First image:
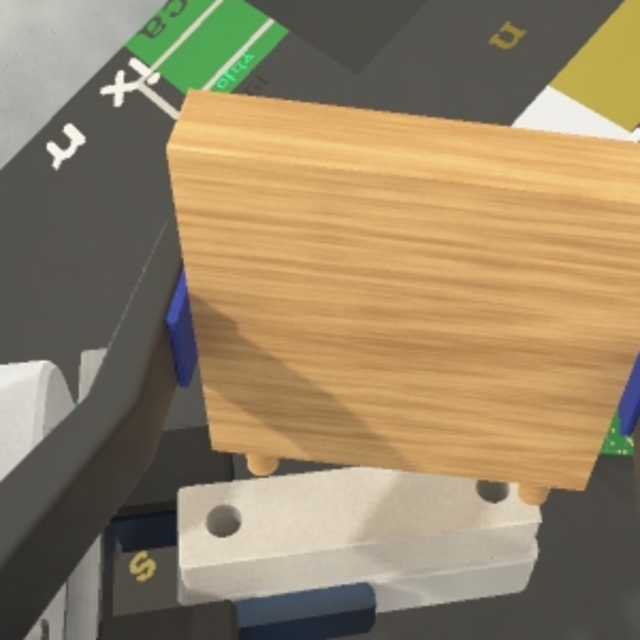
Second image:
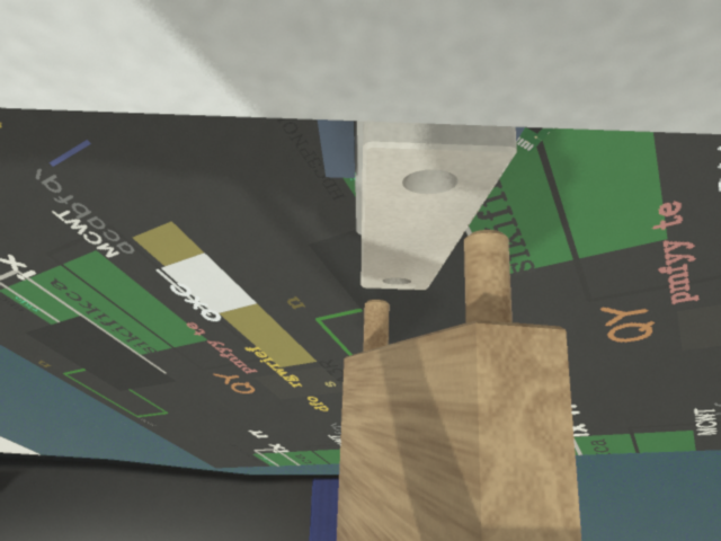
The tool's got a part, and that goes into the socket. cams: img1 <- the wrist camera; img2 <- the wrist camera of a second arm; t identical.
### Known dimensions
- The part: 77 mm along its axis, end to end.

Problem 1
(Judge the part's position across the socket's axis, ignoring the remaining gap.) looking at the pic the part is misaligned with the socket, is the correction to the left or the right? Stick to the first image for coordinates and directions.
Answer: to the left
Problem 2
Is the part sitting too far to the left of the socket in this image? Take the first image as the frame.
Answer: No
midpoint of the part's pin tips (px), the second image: (416, 277)
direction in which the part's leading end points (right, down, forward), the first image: [-0.09, 0.67, 0.74]
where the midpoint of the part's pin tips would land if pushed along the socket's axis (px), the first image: (396, 488)
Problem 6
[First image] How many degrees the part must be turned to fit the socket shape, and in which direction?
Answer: 15° counterclockwise
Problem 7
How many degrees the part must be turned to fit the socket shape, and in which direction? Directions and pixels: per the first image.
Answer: 15° counterclockwise
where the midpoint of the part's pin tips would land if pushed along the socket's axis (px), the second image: (416, 259)
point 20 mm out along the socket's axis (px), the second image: (407, 375)
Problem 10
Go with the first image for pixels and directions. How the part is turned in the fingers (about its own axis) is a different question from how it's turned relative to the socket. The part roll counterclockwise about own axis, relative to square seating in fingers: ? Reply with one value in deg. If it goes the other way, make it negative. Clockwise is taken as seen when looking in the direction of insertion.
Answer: 0
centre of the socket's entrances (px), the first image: (361, 503)
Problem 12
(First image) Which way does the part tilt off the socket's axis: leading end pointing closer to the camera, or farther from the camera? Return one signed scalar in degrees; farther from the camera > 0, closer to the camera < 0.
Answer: 0
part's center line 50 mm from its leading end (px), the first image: (419, 294)
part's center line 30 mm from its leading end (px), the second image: (415, 465)
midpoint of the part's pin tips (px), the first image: (397, 479)
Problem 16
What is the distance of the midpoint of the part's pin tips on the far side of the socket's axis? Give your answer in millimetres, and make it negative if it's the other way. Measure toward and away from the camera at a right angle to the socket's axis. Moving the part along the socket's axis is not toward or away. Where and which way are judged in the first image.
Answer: 3
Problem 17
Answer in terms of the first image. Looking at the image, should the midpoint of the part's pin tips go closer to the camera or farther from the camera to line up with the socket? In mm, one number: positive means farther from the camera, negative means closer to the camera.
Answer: -3
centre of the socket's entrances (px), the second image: (408, 247)
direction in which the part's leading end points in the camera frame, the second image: [0.03, -0.97, 0.25]
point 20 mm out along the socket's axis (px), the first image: (365, 442)
